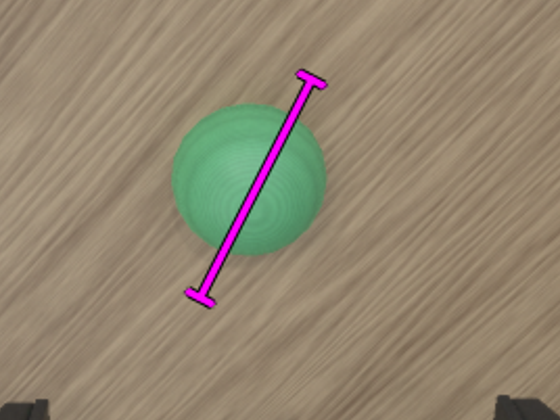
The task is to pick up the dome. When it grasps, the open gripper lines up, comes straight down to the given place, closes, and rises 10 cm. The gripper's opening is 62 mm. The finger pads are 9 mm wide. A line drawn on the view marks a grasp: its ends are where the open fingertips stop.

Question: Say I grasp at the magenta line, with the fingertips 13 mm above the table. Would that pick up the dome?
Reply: No
